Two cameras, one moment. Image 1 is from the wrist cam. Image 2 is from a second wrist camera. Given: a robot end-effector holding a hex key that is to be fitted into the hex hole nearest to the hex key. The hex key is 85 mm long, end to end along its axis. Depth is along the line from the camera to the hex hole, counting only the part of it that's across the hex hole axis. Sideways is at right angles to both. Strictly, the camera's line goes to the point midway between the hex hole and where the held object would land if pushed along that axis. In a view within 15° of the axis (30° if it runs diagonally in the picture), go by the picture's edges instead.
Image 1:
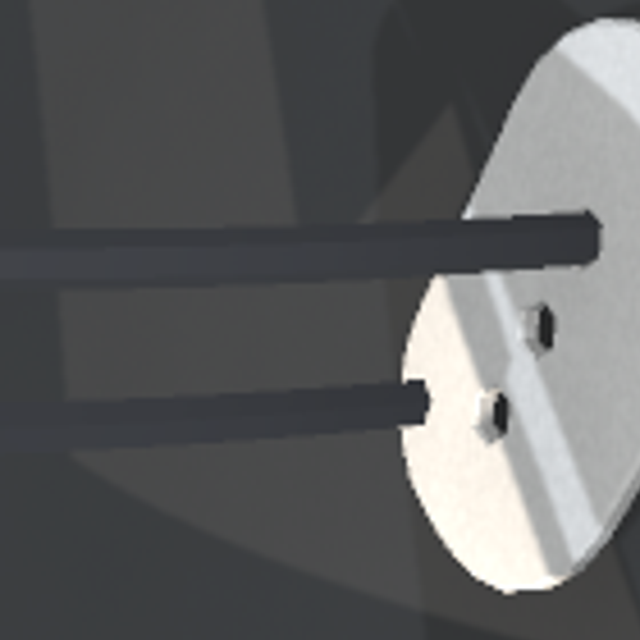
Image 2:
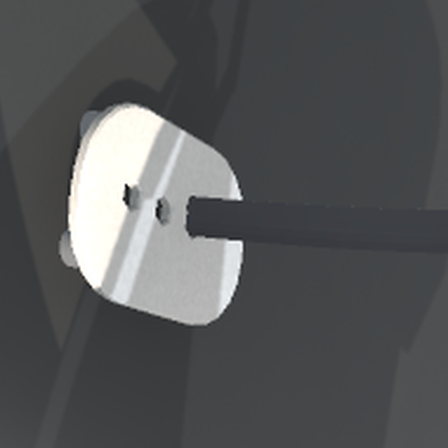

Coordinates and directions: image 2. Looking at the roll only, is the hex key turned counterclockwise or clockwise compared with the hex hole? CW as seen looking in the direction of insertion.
Clockwise
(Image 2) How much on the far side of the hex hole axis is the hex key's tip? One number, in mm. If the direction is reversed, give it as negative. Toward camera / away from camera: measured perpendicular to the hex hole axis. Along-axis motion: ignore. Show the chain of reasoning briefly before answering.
Image 2: leading end at [192, 208], hex hole at [132, 195]
Image 1: leading end at [418, 402], hex hole at [491, 414]
Let g be the gap along the axis, d the offset away from image 2's camera, and s the offset downward in image 2
s ≈ 0.9 mm
In image 2 it looks 7.8 mm out along the axis: 0.81 g + 0.58 d = 7.8
In image 1 it looks 5.1 mm out along the axis: 0.78 g - 0.34 d - 0.53 s = 5.1
Solving: g = 8.1 mm, d = 2.2 mm
=> 2.2
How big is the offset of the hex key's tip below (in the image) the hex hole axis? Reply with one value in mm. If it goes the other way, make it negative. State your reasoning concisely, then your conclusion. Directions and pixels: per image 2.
Leading end at [192, 208], hex hole at [132, 195]
Gap along the axis ≈ 8.1 mm
Pushed straight in, it lands at [141, 203]
Its miss has a component of 6.5 px down in the image
Scale that way ≈ 7.52 px/mm
Offset = 6.5 / 7.52 = 0.9 mm
=> 0.9
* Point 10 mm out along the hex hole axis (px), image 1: [380, 425]
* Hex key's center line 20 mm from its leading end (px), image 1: [172, 420]
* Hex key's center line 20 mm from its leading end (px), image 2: [331, 218]
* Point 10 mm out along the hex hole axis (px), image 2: [196, 202]
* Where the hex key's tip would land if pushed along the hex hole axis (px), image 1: [506, 393]
